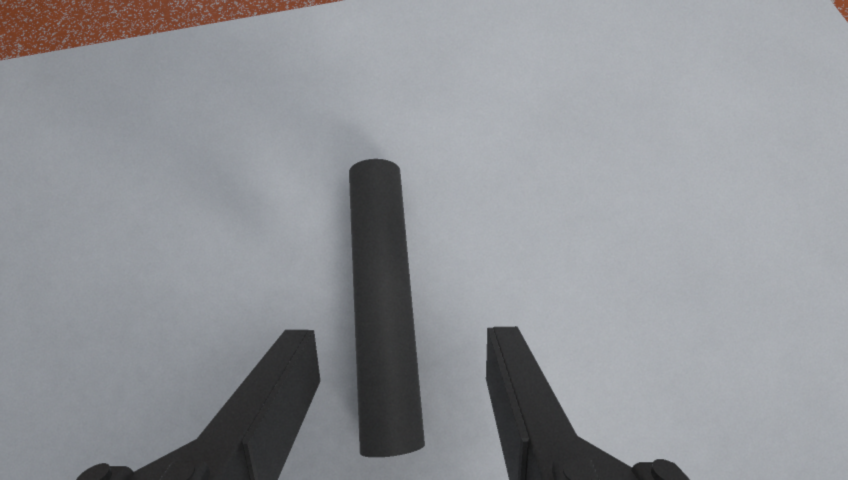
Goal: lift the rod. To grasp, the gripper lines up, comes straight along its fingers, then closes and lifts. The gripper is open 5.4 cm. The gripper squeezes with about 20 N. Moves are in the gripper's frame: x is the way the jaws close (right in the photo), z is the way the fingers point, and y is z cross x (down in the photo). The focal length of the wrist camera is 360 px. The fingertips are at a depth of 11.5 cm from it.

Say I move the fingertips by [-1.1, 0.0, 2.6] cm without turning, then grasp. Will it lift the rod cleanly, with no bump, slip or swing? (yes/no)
no

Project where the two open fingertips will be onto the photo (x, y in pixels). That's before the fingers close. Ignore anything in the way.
[310, 317] and [447, 314]

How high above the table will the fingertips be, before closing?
2.9 cm
